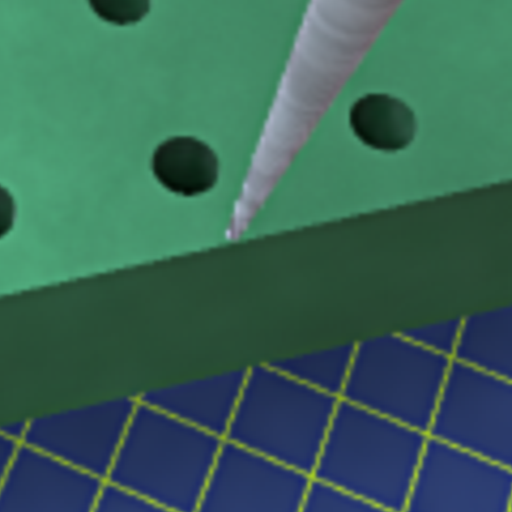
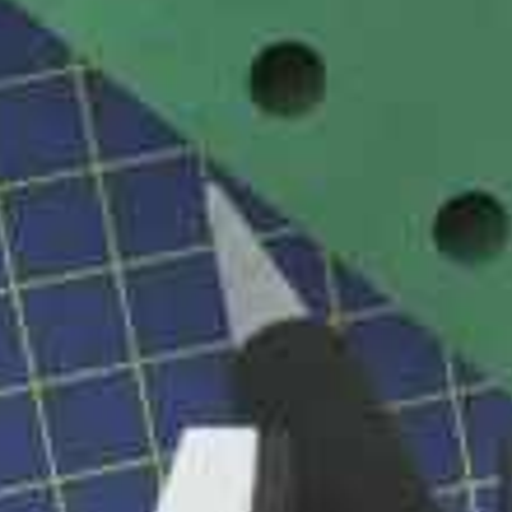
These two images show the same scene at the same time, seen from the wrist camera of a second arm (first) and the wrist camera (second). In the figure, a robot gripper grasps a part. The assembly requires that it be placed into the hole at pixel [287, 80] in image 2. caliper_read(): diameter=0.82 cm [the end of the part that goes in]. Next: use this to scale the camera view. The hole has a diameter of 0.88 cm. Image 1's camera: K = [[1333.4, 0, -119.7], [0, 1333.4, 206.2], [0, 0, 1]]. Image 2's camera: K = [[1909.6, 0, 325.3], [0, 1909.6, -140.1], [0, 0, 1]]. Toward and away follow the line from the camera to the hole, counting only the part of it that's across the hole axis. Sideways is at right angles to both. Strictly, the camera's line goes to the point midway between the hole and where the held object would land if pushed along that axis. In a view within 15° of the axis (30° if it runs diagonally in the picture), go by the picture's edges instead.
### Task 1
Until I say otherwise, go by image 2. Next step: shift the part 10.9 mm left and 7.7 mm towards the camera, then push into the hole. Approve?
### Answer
Not yet. That move goes the wrong way. Tilt the part's back end 4° left, pivoting on its leading end. Shift the part 10.9 mm right and 7.7 mm towards the camera. Then guide it straight in.
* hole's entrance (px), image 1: [185, 165]
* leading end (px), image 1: [233, 234]
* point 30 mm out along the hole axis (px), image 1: [237, 31]
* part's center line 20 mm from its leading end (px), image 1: [280, 142]
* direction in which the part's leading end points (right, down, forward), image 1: [-0.03, 0.51, 0.86]
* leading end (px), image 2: [212, 190]
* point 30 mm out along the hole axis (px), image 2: [316, 158]
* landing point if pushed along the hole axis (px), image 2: [208, 173]
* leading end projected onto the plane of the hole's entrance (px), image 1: [222, 256]
